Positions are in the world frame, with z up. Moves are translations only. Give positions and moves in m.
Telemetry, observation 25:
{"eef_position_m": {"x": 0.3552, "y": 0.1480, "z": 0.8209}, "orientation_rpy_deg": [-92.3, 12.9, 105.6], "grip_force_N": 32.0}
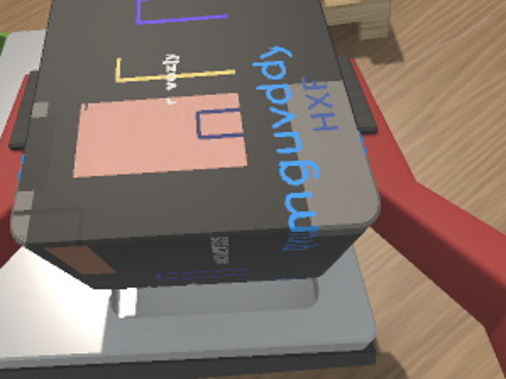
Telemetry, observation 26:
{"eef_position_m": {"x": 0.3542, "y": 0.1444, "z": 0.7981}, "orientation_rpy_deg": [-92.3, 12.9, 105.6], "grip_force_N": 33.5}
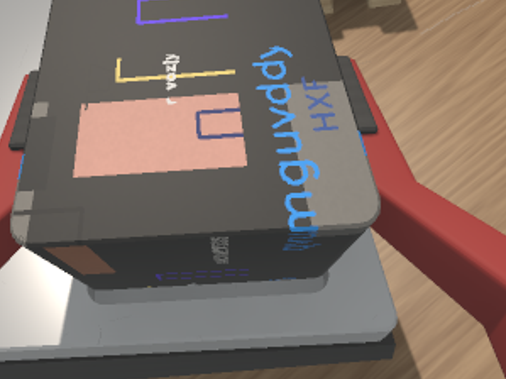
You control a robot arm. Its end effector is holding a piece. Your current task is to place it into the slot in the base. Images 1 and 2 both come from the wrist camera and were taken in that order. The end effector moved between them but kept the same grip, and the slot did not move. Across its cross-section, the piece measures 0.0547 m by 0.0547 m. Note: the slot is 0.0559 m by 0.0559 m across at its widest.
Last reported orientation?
[-92.3, 12.9, 105.6]

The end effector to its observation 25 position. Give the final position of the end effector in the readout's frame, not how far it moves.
{"x": 0.3552, "y": 0.1480, "z": 0.8209}
